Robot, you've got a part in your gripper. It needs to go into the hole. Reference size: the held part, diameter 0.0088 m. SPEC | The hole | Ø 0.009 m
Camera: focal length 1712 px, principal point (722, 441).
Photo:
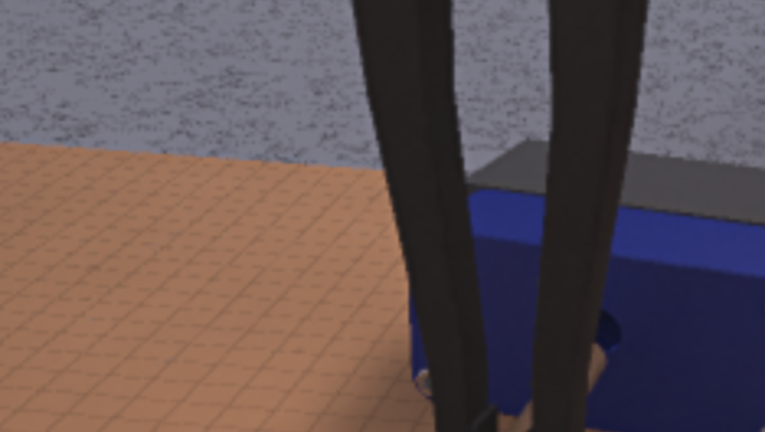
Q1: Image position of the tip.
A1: (584, 357)
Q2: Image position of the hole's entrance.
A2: (598, 331)
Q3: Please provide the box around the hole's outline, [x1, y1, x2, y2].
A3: [578, 310, 619, 351]
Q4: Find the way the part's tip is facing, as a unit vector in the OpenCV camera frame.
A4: [0.26, -0.56, 0.78]
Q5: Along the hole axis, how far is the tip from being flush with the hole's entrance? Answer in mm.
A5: 11.4 mm
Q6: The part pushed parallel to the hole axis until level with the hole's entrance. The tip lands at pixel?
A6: (604, 337)
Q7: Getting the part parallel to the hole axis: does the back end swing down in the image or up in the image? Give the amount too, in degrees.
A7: Can't tell exactly from this view: somewhere between 16.0° up and 20.0° down. A closer look or another angle would help.
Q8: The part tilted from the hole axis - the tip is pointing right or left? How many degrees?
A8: Hard to tell from this view: somewhere between 12.0° left and 25.0° right. A closer look or another angle would help.
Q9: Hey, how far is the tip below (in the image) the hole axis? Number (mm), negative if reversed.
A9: 1.1
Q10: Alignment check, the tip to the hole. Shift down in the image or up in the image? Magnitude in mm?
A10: Up, 1.1 mm
